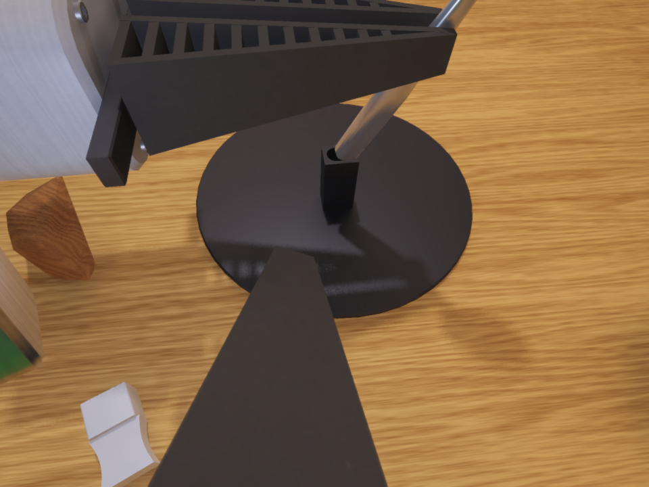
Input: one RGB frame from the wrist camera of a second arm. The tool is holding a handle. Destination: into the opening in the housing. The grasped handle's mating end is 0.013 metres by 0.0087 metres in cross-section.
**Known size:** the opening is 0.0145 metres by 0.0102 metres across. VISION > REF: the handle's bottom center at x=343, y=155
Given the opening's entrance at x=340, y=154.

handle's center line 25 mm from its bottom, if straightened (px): x=346, y=115
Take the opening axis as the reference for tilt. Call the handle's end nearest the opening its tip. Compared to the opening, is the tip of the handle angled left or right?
Left.
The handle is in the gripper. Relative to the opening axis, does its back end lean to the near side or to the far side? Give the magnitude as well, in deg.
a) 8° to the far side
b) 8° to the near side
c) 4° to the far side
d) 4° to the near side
b
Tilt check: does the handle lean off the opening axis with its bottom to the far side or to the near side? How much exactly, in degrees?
8° to the far side
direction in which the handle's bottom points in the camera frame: [-0.38, 0.35, 0.85]
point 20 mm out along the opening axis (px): x=342, y=123
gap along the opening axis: 0.0056 m
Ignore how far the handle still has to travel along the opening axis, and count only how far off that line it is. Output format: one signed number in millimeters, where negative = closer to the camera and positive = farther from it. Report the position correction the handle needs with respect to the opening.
7.1
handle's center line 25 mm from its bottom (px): x=366, y=125
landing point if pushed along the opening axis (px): x=342, y=163
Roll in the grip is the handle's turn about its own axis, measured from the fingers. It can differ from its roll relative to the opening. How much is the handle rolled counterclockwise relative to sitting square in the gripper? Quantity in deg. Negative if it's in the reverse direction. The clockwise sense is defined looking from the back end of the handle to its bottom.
+2
